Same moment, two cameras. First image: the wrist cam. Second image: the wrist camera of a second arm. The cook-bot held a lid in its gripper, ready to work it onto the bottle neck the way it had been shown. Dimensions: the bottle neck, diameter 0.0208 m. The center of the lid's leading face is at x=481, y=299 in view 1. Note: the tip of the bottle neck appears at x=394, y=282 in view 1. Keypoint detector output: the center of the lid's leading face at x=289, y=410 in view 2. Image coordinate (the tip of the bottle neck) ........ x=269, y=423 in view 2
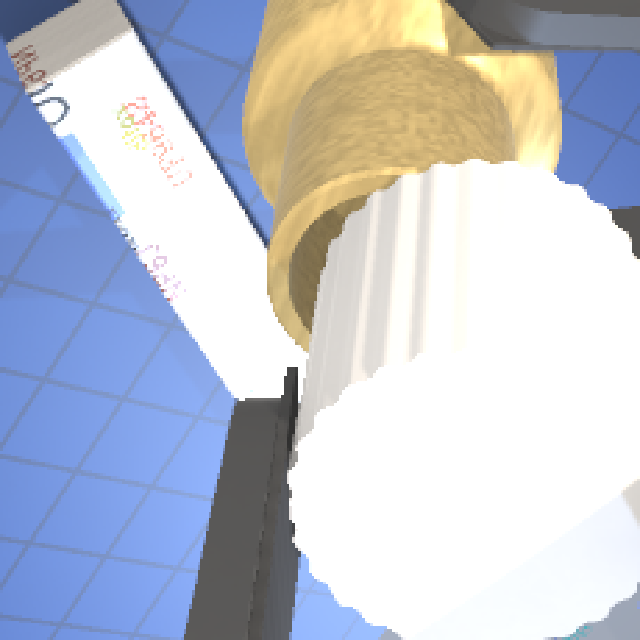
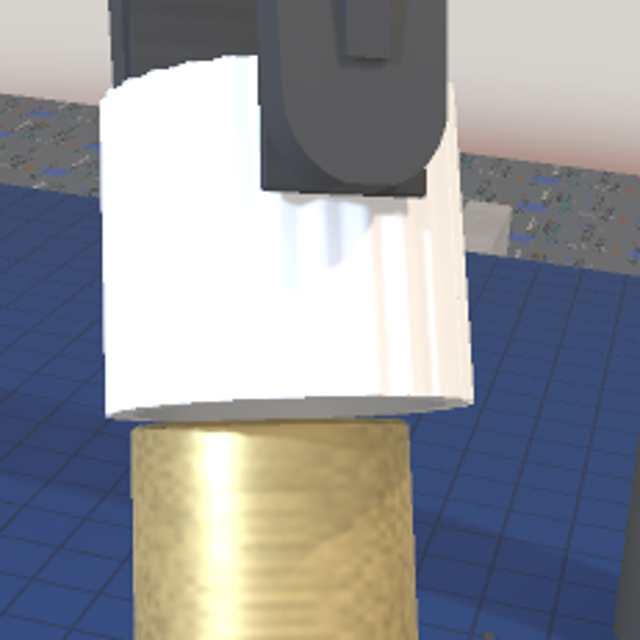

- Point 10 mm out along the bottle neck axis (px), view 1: x=390, y=363
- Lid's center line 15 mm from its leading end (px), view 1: x=480, y=429
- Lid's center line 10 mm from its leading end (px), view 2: x=283, y=270
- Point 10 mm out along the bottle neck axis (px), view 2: x=265, y=290
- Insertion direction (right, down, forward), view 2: [0.02, 0.98, -0.17]
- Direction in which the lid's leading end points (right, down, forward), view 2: [0.03, 0.98, -0.19]
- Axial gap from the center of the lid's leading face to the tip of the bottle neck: 1 mm
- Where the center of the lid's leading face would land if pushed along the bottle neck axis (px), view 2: x=289, y=419
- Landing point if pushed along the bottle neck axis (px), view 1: x=481, y=294
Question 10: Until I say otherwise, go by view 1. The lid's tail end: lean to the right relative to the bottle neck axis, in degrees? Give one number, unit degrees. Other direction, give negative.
-1
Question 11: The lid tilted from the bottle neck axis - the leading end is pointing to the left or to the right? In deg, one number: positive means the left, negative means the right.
-1
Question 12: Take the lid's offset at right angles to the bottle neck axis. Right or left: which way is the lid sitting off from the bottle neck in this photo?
right
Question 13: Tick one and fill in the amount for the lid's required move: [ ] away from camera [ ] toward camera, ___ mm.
Toward camera, 1 mm
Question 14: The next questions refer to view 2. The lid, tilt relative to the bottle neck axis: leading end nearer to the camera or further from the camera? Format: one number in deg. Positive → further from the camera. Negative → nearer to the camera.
-1
